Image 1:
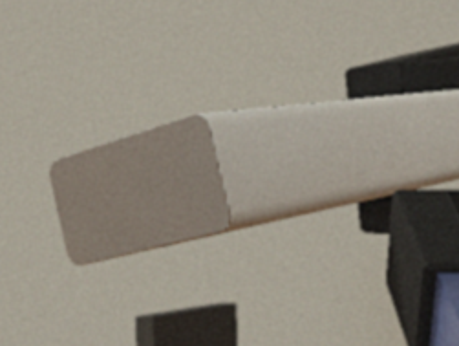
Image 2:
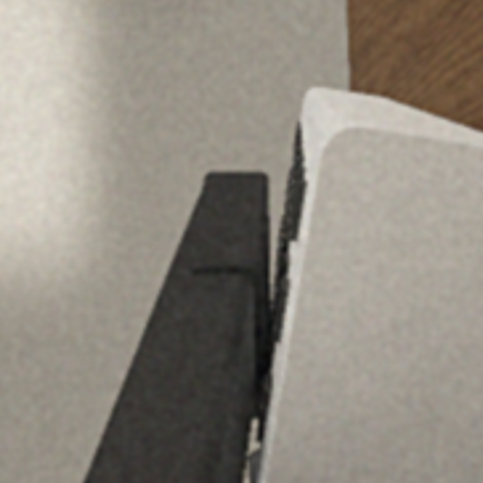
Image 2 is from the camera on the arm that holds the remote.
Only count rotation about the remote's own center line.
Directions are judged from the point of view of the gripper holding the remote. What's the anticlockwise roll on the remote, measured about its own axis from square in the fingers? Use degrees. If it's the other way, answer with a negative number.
-10

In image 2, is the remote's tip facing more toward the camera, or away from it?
away

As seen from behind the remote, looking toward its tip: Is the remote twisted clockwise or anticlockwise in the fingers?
clockwise

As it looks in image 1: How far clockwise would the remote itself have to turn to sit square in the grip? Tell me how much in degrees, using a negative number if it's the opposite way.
10
